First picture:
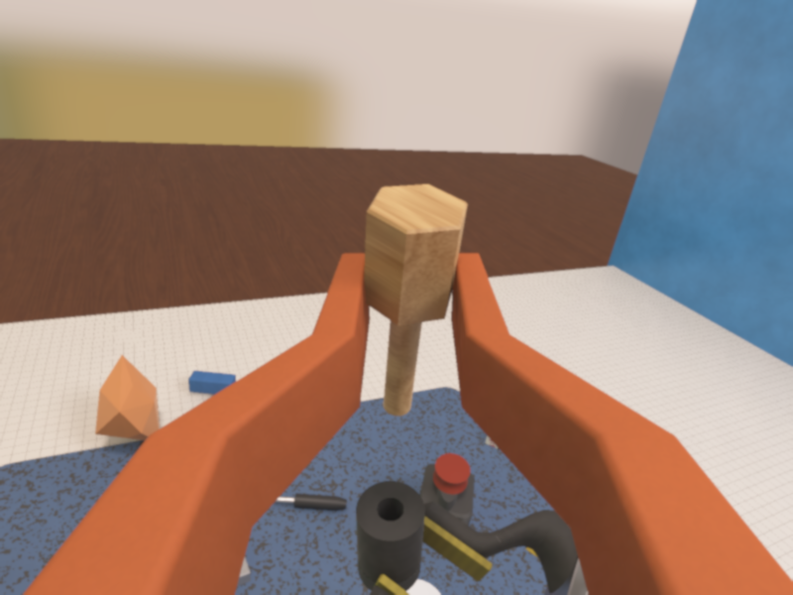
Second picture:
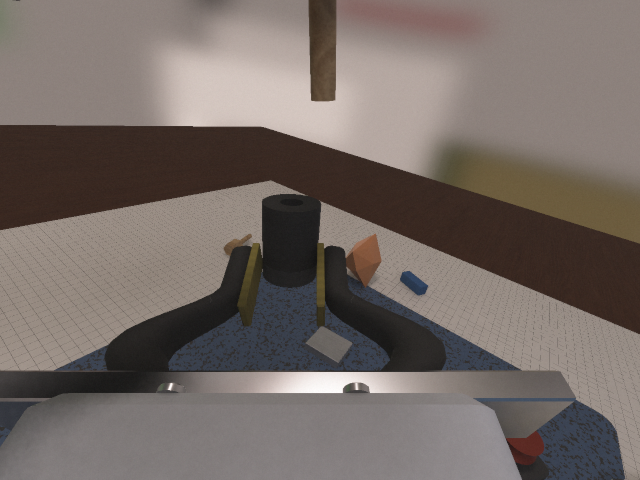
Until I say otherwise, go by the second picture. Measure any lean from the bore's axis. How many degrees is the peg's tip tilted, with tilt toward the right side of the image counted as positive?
4.8°

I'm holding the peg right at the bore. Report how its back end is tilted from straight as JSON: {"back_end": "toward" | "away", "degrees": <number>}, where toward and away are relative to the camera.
{"back_end": "toward", "degrees": 5.9}

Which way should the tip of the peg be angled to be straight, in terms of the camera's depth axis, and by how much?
Toward the camera, 5.9°

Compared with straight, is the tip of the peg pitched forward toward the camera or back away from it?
The tip is pitched back away from the camera.

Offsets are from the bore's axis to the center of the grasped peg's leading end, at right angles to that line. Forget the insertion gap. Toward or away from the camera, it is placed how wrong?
Too far away from the camera

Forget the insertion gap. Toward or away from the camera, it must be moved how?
Toward the camera

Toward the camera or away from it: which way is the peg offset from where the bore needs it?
Away

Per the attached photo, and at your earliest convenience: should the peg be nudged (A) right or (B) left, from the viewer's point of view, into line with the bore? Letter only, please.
B
